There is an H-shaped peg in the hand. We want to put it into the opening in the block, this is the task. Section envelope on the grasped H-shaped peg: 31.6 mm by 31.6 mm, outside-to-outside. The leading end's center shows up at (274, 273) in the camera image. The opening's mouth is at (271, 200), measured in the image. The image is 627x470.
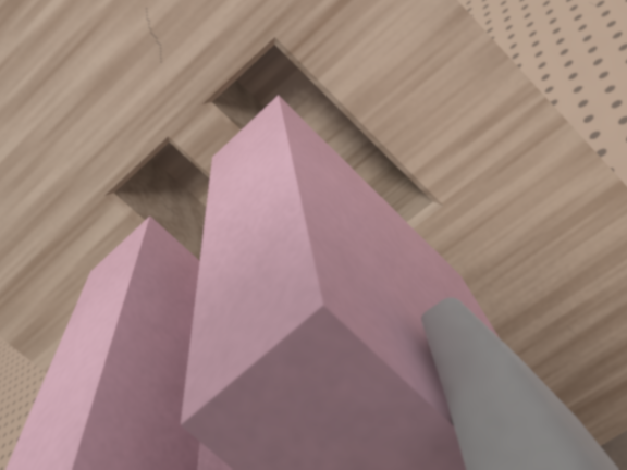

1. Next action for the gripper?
Tilt the H-shaped peg's back end 2 deg to the left and 5 deg away from the viewer, pivoting on its leading end. Then push it straight in.
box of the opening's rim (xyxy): [128, 48, 418, 330]
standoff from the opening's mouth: 17.5 mm
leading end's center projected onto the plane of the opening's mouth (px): (273, 200)
